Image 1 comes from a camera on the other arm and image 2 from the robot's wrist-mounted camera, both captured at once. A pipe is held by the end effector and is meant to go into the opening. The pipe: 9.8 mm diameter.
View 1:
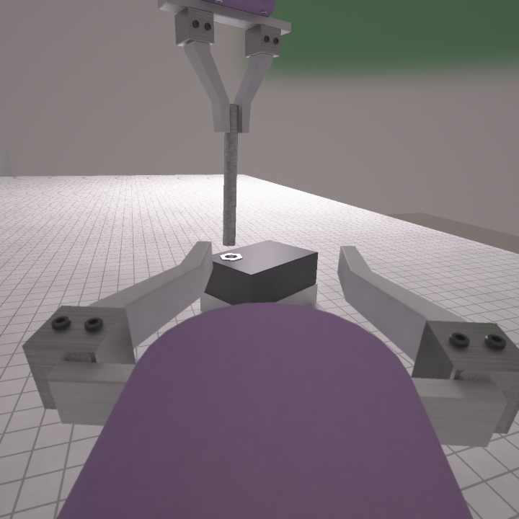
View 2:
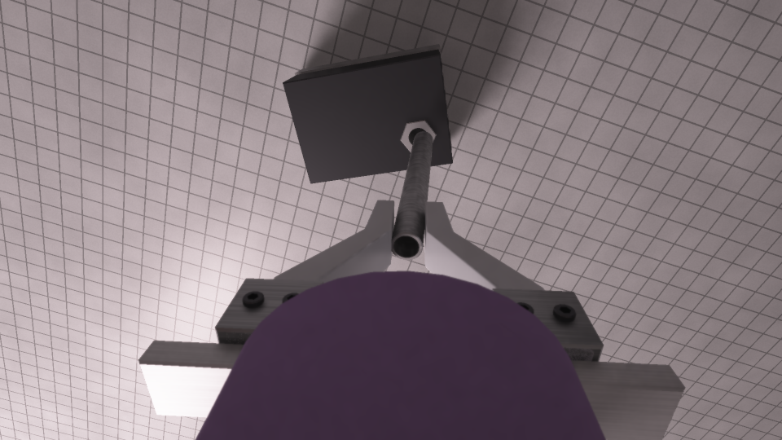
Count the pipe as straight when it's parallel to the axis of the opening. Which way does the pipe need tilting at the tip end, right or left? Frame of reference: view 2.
Left

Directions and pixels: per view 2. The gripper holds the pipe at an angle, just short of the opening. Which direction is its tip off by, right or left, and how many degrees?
Right, 3.0 degrees

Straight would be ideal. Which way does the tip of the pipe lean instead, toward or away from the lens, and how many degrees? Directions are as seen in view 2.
Toward the lens, 1.8°

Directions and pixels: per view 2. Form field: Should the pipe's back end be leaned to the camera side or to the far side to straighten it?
The back end should be leaned 1.8° to the camera side.

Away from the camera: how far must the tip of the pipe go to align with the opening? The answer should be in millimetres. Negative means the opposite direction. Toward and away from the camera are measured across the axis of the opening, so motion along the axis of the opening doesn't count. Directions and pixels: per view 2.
1.2

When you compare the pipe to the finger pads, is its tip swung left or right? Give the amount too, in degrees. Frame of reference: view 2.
Right, 3.6°

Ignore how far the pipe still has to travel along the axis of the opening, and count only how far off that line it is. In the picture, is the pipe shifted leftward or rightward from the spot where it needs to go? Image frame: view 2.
It's shifted rightward.

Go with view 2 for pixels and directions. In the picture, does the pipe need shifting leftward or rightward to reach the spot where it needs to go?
It needs shifting leftward.
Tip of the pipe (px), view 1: (229, 244)
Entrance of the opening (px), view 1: (231, 256)
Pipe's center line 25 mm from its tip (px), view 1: (229, 212)
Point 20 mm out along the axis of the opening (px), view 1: (230, 231)
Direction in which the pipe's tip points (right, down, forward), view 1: [-0.04, 0.97, 0.25]
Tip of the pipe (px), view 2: (423, 140)
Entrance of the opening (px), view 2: (418, 137)
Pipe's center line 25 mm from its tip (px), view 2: (420, 157)
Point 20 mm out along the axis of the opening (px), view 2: (417, 148)
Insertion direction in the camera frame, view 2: [0.06, -0.45, 0.89]
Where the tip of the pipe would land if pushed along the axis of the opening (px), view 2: (423, 135)
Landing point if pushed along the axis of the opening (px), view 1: (229, 257)
